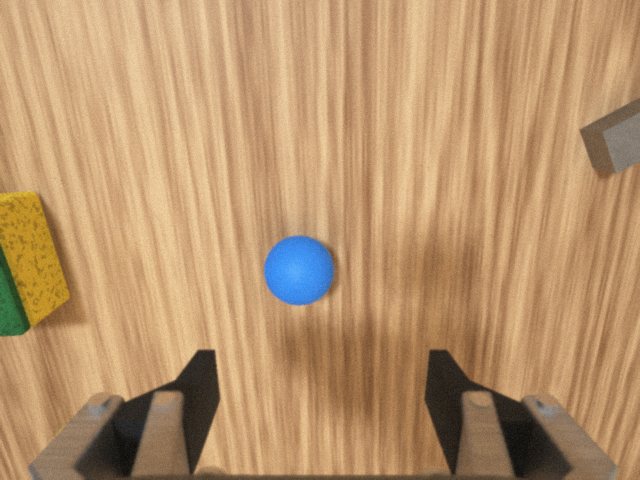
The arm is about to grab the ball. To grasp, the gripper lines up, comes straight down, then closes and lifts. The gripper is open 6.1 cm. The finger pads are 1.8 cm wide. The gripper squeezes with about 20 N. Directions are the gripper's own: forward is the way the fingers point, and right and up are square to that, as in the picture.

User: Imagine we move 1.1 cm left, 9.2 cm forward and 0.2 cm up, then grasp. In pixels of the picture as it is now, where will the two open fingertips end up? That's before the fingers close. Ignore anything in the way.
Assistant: (239, 254) and (359, 254)

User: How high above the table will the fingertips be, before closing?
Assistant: 1.3 cm

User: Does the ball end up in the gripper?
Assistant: Yes

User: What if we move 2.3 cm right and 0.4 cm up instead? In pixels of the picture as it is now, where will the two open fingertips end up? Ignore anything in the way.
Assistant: (294, 365) and (506, 365)

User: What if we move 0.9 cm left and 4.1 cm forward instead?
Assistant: (220, 306) and (377, 306)
